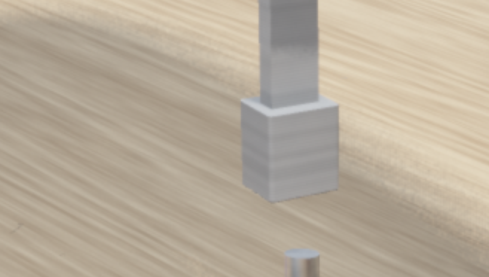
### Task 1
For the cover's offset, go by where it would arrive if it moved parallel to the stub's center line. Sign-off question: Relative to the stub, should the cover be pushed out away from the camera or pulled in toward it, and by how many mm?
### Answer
In toward the camera, 1 mm
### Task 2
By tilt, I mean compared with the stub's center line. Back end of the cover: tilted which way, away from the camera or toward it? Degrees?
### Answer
Away from the camera, 6.7°
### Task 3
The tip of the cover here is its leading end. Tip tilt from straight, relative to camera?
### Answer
6.7° toward the camera.
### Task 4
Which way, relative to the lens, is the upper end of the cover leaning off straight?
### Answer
Away from the lens
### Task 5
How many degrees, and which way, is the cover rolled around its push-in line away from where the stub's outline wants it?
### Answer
33.7° counterclockwise.
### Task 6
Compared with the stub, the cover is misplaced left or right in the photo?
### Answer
Left
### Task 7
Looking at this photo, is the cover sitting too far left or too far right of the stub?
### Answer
It's sitting too far left.
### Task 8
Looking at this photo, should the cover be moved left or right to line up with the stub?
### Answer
It should be moved right.
